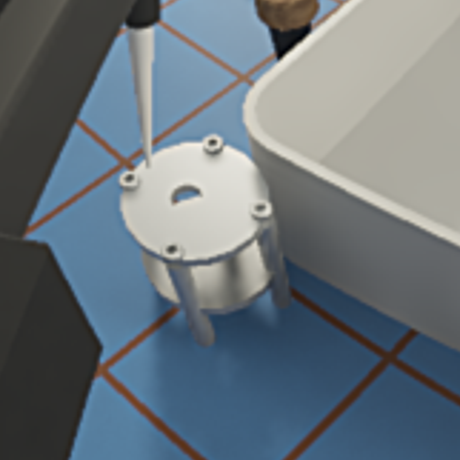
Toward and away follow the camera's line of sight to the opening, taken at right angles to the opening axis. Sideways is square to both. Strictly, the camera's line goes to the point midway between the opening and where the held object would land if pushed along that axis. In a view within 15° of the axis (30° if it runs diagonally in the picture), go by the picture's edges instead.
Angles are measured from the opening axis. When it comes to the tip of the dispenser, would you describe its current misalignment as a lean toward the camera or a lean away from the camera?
Toward
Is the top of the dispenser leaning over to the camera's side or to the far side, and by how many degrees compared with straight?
To the far side, 6 degrees.
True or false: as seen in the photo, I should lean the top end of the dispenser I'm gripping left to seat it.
True
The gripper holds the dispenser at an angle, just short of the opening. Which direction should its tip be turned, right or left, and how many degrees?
Right, 10 degrees
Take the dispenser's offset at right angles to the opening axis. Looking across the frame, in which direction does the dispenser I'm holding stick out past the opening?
To the left.
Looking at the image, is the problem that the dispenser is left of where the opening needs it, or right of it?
It's left of it.
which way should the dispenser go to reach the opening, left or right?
right
